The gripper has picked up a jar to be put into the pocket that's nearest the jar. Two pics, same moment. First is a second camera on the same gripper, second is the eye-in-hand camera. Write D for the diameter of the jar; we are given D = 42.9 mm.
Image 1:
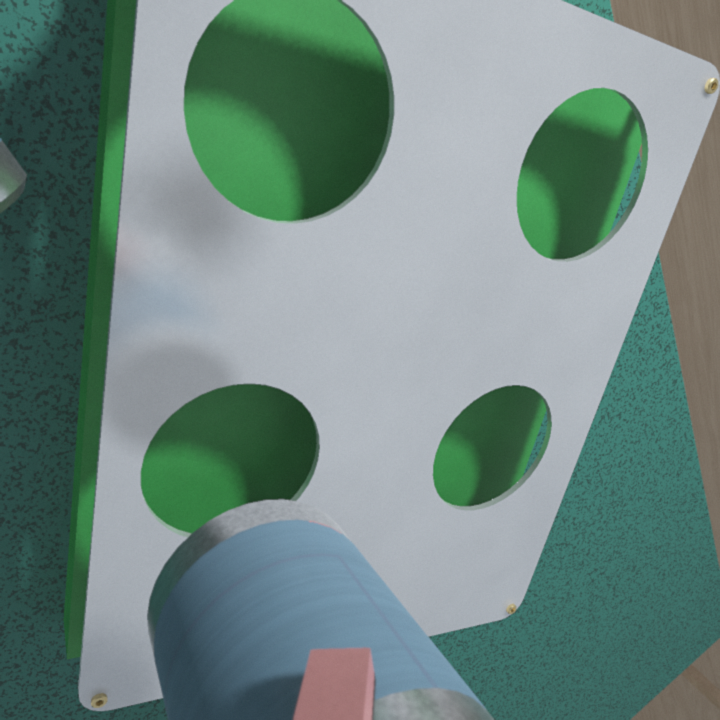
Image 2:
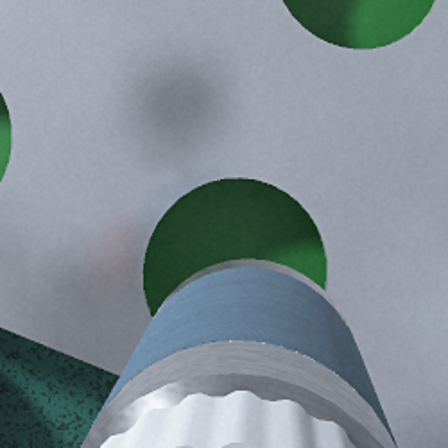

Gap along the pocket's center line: 42.7 mm
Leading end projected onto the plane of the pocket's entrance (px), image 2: (233, 306)
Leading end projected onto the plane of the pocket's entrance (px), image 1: (204, 475)
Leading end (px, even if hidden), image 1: (254, 589)
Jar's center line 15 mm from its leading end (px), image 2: (247, 400)
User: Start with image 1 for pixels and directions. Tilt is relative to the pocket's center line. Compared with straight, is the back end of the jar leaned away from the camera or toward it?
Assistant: Toward the camera
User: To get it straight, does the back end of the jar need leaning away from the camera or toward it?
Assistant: Away from the camera
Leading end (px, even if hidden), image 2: (249, 369)
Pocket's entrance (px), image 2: (236, 272)
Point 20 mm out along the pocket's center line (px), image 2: (243, 294)
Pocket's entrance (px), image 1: (235, 465)
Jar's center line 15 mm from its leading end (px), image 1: (277, 637)
